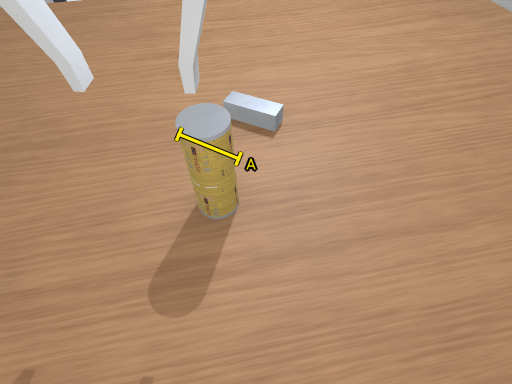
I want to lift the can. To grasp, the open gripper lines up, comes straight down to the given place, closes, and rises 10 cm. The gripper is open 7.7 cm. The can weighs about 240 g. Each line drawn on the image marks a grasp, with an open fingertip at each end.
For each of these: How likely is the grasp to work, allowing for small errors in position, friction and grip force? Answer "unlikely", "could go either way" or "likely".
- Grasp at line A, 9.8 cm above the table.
likely
